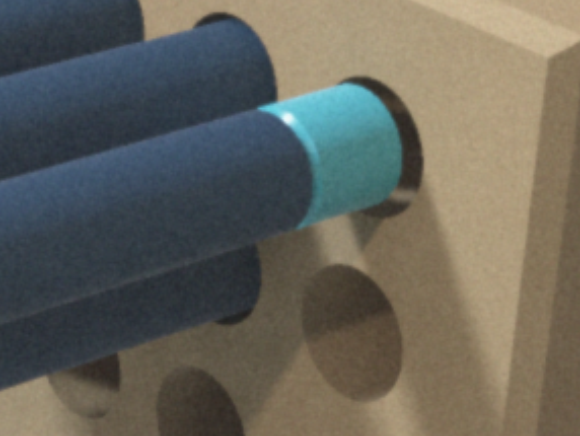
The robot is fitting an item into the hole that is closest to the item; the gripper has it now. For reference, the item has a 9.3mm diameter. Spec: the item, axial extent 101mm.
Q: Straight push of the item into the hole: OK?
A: Yes. It's lined up and straight, so push it straight in.
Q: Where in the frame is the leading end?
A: (366, 142)
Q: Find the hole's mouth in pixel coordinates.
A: (370, 147)
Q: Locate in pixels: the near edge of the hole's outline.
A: (418, 132)
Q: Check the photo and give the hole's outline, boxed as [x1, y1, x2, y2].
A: [318, 75, 423, 218]
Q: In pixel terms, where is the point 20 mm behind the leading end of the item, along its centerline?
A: (166, 202)
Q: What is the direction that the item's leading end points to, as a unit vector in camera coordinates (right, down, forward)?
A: [0.79, -0.20, 0.58]
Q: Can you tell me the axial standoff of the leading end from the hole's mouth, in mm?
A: 0.2 mm
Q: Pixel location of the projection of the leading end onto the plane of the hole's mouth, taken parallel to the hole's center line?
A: (367, 141)
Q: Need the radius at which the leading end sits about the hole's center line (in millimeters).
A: 0.5 mm
